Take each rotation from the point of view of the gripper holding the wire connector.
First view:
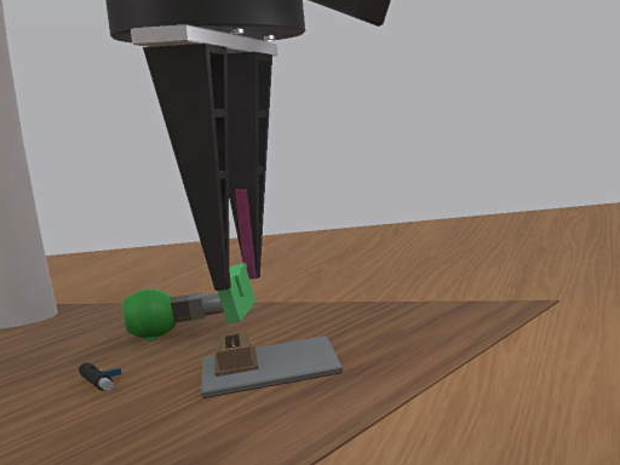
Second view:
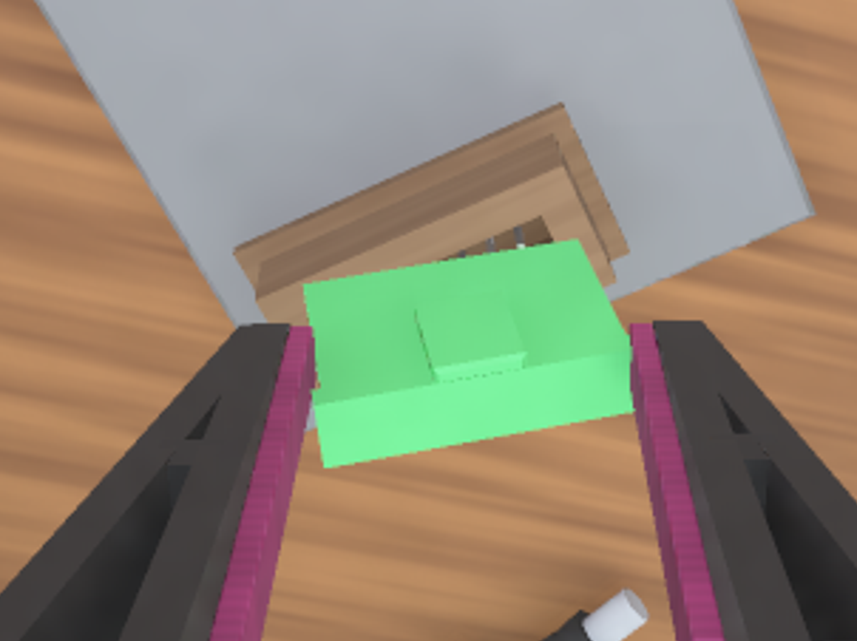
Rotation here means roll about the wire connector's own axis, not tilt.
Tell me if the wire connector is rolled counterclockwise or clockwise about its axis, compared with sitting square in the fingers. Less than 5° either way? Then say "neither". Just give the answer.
neither
